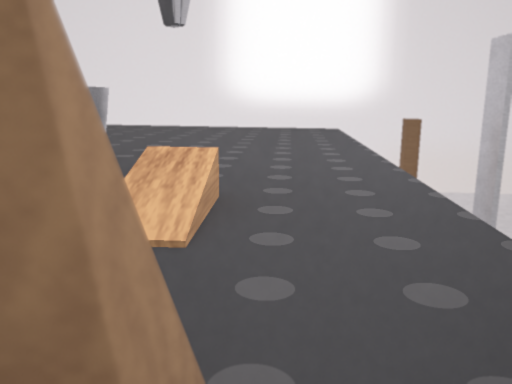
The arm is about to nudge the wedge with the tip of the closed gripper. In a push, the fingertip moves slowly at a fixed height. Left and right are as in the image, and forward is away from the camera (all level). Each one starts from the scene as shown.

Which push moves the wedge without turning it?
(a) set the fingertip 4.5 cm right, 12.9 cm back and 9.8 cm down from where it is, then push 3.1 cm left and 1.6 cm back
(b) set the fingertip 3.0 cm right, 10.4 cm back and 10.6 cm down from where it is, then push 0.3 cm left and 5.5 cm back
(b)

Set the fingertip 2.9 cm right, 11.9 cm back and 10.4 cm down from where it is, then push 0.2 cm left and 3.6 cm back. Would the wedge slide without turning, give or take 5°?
Yes.

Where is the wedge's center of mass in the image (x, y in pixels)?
(169, 190)
